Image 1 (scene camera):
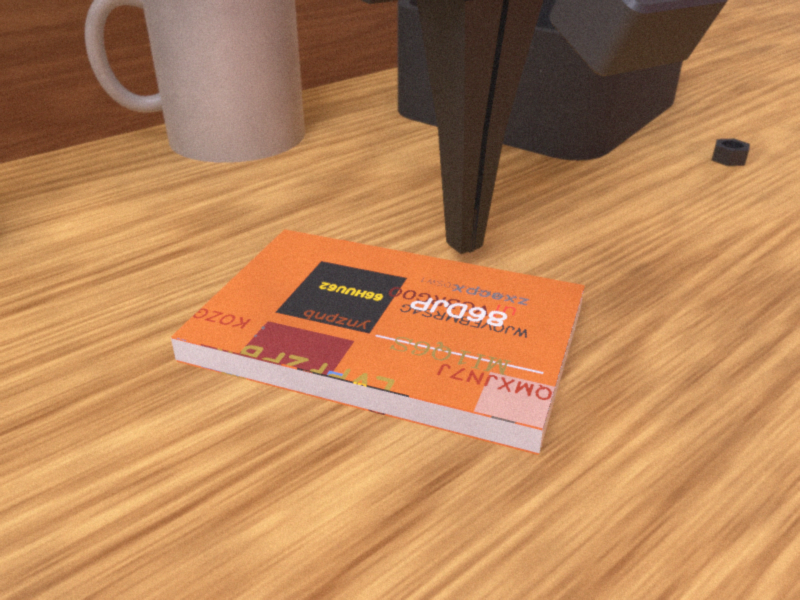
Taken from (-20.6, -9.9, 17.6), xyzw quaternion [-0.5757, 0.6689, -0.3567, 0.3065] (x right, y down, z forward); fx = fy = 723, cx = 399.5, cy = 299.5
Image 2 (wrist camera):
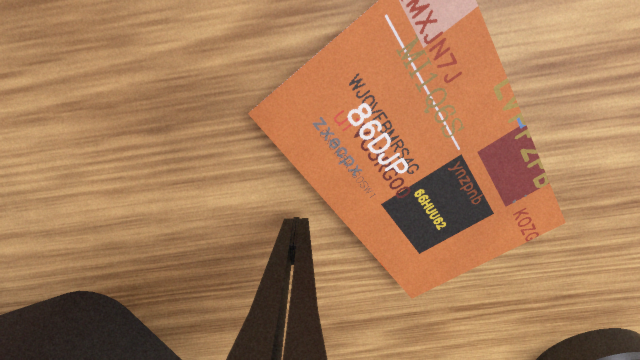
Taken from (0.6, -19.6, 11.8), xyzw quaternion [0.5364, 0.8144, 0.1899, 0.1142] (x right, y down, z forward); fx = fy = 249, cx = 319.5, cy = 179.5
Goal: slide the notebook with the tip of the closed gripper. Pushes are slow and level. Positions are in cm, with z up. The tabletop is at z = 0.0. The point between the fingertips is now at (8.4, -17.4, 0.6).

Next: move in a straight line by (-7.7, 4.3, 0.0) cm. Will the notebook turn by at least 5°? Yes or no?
Yes

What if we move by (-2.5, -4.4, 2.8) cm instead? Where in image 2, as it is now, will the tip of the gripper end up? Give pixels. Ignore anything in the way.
(204, 181)

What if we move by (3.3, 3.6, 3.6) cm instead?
(336, 343)

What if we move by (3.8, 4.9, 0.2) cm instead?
(347, 297)

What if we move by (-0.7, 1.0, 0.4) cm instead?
(318, 226)
